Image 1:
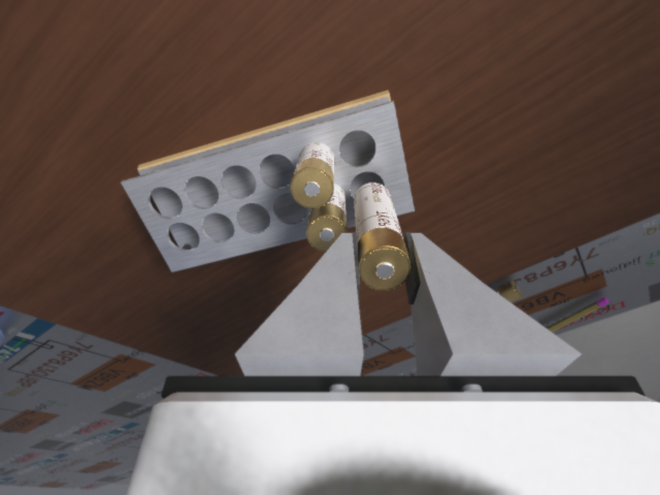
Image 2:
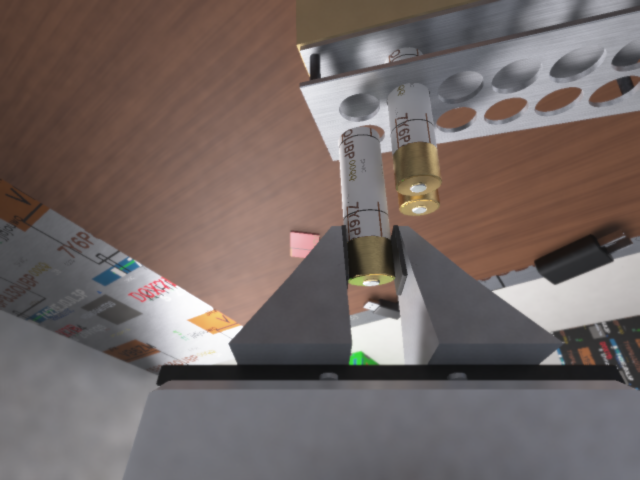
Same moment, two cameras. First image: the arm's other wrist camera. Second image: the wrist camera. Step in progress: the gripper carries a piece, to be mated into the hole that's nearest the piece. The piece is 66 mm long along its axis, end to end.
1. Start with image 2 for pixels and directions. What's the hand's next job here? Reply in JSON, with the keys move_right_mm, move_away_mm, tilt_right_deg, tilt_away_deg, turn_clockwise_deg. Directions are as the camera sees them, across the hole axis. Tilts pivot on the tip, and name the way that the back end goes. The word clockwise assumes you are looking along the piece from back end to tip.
{"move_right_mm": 1.1, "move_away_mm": 0.1, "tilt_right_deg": -1, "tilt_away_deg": 1, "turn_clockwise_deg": 0}
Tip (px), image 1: (372, 199)
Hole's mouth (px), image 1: (367, 188)
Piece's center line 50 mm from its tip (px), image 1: (380, 248)
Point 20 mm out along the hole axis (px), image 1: (370, 202)
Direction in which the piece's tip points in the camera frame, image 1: [0.03, -0.48, 0.87]
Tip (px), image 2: (358, 139)
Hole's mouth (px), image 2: (359, 108)
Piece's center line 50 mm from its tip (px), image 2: (368, 243)
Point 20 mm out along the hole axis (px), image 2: (361, 144)
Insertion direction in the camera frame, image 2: [-0.01, -0.94, 0.34]
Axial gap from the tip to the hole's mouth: 17.0 mm
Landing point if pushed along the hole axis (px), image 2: (357, 108)
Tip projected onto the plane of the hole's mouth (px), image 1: (369, 188)
